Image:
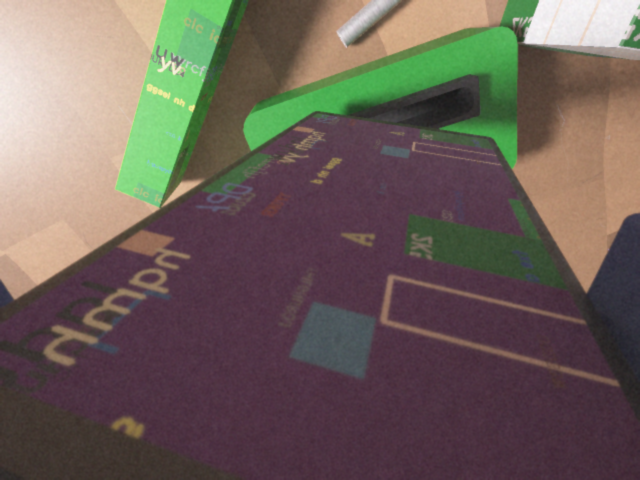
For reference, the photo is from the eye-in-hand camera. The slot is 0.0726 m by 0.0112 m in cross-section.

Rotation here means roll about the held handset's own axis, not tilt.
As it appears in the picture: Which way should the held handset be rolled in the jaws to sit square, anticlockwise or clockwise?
Anticlockwise
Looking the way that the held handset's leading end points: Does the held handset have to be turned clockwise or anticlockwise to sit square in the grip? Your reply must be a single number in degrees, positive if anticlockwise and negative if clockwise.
7
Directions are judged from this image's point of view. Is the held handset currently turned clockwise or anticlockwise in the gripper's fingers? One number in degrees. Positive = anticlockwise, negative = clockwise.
-7
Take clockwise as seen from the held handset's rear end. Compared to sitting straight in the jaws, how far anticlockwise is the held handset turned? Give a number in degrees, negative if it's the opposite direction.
-7
